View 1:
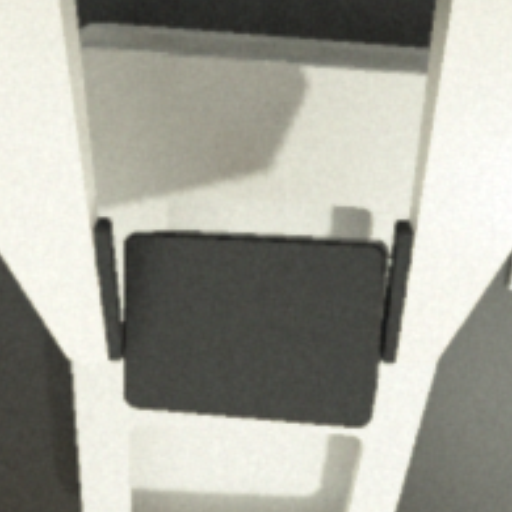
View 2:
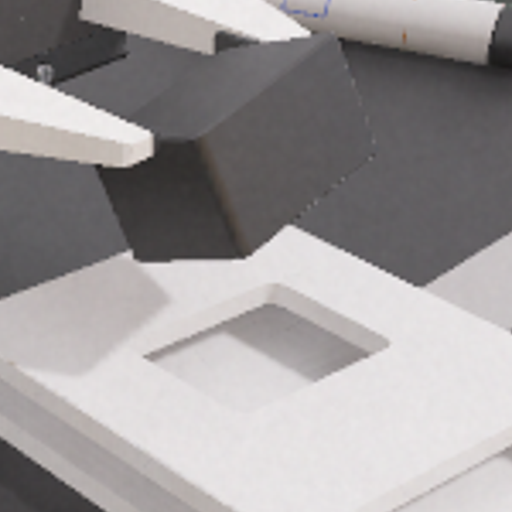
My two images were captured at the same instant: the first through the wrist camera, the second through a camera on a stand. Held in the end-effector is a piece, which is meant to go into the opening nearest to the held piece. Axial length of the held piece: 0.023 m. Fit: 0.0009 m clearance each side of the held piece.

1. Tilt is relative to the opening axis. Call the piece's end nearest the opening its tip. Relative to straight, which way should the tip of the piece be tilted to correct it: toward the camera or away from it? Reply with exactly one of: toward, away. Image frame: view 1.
toward
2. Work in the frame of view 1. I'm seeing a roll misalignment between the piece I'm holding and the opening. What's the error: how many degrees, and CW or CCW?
4° CCW
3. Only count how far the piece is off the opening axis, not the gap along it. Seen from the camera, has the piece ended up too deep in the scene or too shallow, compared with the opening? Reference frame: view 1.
Too shallow
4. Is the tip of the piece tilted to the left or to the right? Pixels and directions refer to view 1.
The tip is tilted to the right.
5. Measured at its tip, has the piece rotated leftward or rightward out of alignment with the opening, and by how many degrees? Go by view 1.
Rightward, 10°
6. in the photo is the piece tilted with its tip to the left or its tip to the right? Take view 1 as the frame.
right
